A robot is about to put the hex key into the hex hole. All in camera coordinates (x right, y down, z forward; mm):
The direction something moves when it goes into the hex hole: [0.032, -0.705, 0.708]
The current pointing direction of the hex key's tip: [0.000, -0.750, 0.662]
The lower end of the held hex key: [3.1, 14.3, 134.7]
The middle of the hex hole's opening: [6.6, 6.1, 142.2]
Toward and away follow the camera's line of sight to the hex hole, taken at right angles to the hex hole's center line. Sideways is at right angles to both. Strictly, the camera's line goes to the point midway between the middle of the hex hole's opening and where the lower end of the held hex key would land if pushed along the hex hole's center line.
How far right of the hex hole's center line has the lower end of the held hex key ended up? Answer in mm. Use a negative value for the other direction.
-3.1
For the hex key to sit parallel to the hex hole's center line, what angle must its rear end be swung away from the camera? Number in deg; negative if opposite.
-4
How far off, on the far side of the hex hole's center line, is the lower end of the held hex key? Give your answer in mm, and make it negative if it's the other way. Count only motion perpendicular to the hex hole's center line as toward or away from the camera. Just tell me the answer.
0.5
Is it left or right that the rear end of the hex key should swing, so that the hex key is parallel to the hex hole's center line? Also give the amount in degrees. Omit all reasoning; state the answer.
Left, 2°
